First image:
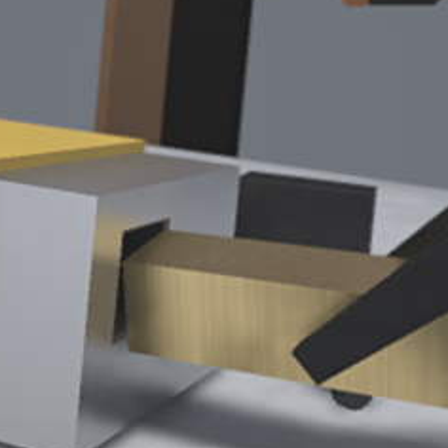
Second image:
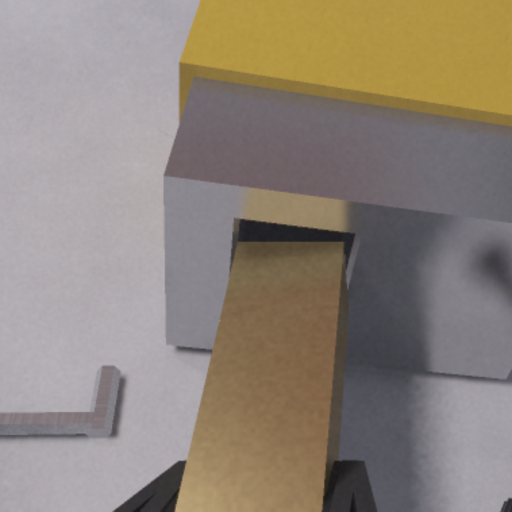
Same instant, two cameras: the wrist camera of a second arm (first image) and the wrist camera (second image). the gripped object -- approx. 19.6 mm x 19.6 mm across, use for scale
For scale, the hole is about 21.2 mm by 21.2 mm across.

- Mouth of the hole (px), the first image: (142, 278)
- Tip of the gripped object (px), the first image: (147, 288)
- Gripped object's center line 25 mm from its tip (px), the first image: (258, 305)
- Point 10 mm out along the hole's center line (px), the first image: (185, 287)
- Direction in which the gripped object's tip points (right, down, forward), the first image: [-0.90, -0.05, 0.44]
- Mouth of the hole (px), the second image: (291, 266)
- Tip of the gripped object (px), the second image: (295, 277)
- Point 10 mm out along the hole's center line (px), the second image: (287, 308)
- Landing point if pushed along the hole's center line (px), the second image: (296, 274)
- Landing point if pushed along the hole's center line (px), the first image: (143, 287)
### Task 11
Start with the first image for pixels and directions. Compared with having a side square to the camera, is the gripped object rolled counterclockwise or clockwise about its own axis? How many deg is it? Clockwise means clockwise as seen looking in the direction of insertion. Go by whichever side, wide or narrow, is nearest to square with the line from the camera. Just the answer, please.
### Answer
25.5 deg counterclockwise
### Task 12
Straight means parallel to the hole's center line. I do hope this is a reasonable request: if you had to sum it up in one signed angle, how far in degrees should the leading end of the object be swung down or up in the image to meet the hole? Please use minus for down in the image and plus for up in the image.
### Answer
+2.6°
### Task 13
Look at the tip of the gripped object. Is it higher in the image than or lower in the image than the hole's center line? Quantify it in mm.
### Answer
1.8 mm lower
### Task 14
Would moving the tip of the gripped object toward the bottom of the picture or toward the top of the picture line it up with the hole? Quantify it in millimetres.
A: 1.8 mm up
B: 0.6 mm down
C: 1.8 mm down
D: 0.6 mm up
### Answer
A
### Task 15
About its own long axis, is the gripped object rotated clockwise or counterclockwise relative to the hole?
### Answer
Counterclockwise
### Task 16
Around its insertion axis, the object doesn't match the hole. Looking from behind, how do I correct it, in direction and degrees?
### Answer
Clockwise by 12.0°
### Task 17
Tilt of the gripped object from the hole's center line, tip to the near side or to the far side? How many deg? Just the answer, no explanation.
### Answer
2.3 deg to the far side
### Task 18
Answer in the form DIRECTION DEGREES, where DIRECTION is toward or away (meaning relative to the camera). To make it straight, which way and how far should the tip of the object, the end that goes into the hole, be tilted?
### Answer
toward 2.3
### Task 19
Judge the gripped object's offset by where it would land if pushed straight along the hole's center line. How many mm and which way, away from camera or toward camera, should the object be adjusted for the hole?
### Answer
1.6 mm toward the camera.
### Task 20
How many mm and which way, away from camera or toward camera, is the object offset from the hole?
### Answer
1.6 mm away from the camera.
